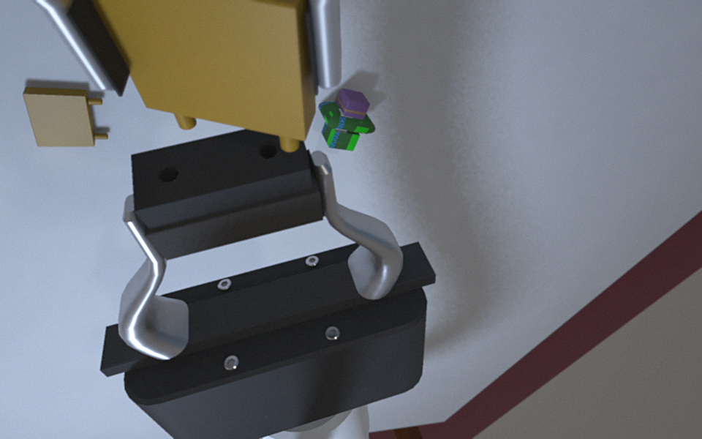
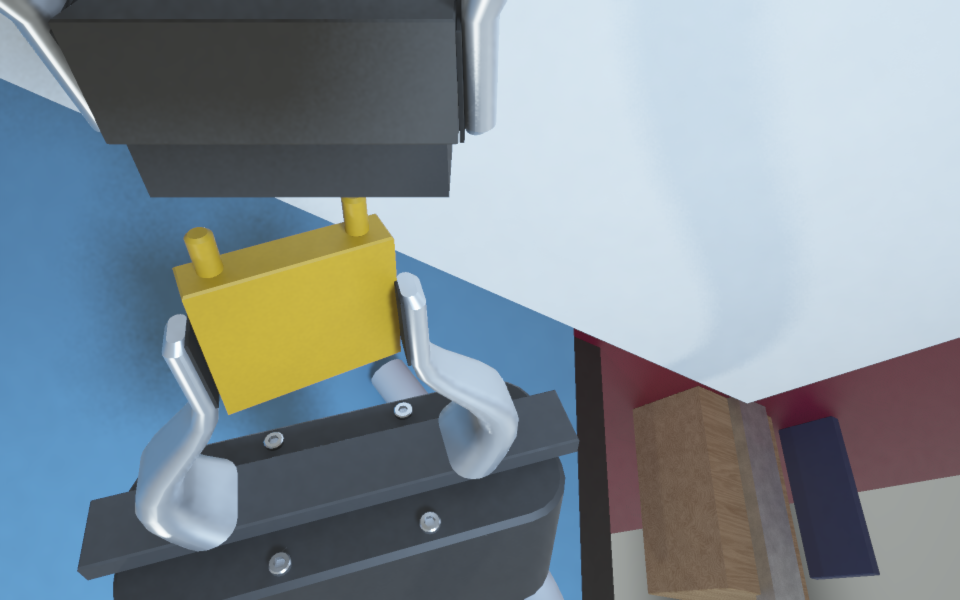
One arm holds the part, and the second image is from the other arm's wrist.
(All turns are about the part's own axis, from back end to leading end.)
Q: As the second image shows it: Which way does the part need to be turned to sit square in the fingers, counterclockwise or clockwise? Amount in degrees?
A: clockwise, 13.0°
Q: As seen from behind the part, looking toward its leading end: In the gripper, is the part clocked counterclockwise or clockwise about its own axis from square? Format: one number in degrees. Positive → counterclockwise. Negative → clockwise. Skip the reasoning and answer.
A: -13.0
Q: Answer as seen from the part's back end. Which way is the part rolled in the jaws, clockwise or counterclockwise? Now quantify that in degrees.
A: clockwise, 13.0°
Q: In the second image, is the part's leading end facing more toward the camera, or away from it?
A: toward
